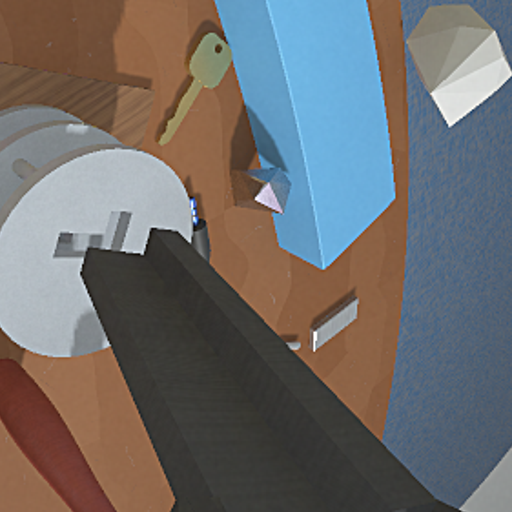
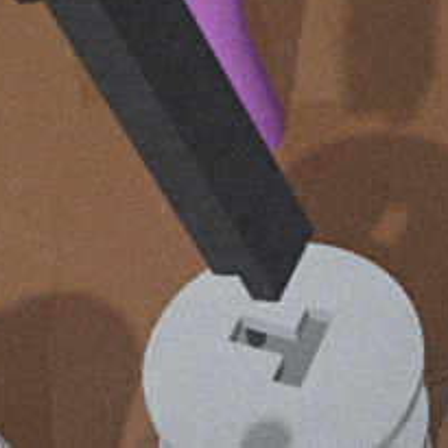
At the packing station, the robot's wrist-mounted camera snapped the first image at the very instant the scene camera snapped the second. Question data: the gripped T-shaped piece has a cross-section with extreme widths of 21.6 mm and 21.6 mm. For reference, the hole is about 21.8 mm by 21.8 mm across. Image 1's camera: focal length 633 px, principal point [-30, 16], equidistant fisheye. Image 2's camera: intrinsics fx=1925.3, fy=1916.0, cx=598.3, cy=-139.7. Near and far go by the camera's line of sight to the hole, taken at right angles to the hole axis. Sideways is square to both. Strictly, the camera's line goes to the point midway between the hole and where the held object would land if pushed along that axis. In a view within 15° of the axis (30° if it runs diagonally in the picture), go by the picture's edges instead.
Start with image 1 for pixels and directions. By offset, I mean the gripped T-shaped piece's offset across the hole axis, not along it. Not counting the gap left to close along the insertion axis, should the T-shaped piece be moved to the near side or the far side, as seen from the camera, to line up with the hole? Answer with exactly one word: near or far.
far
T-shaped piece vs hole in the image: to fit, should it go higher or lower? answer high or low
low
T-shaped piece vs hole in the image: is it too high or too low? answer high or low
high
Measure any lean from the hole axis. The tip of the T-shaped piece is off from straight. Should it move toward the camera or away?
toward
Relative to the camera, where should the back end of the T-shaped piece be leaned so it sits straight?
Away from the camera
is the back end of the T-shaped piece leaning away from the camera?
no
